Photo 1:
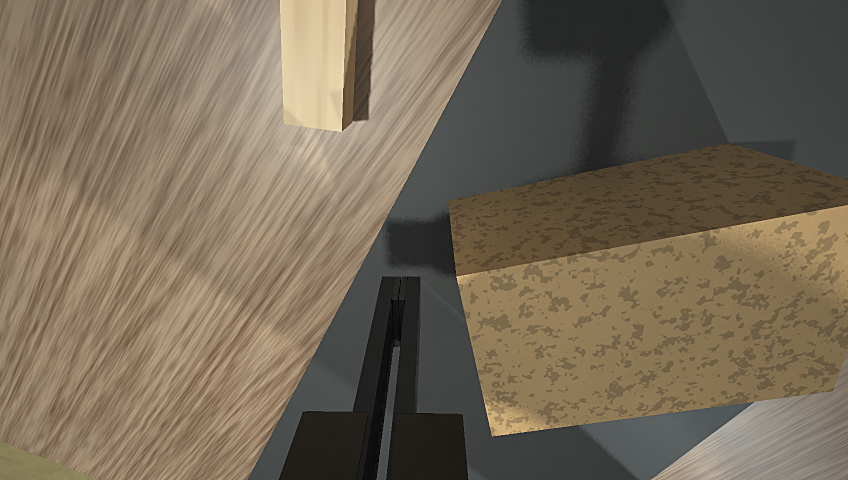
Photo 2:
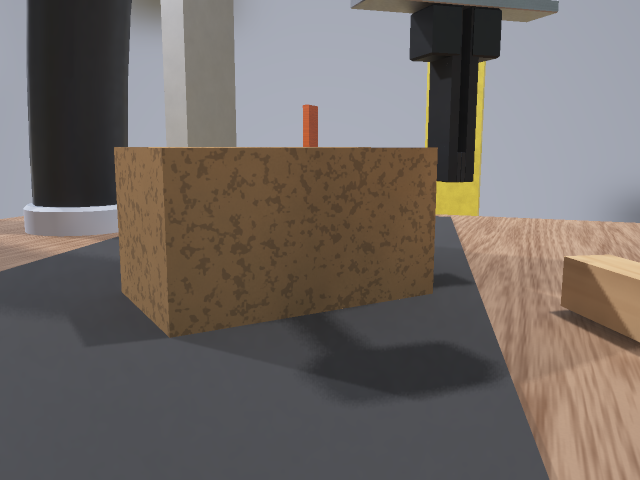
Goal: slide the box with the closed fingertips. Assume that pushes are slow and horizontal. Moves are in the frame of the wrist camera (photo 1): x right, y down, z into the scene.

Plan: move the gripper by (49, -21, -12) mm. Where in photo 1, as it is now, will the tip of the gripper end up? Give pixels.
(539, 243)

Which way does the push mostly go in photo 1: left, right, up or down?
right

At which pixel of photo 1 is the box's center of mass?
(615, 283)

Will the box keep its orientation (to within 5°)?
No.

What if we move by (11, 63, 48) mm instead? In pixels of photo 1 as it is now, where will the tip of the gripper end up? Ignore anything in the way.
(429, 408)

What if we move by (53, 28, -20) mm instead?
(561, 394)

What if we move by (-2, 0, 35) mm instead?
(401, 288)

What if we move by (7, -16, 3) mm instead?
(420, 257)

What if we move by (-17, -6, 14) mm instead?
(362, 279)

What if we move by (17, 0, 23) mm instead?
(444, 291)

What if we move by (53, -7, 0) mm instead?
(542, 282)

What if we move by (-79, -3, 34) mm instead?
(238, 281)
